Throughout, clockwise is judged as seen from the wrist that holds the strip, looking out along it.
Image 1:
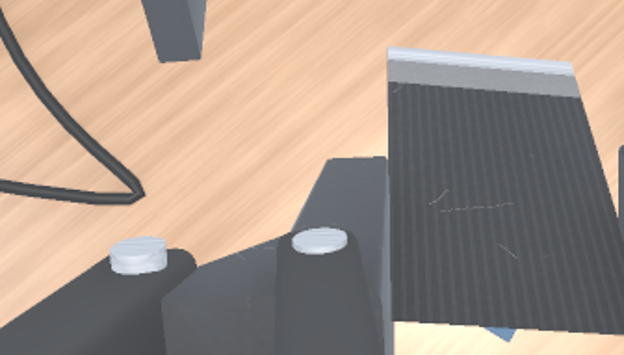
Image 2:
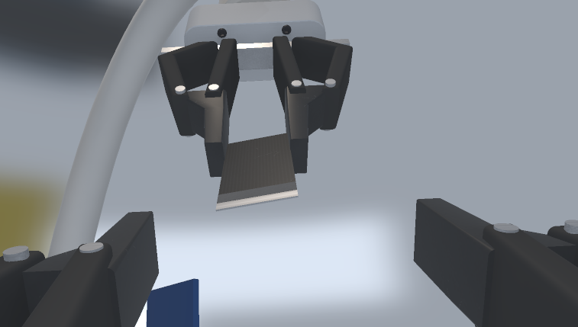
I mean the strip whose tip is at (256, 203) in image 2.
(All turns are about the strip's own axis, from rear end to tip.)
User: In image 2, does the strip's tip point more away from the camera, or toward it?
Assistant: toward

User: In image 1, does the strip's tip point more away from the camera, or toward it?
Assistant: away

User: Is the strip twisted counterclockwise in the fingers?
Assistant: no
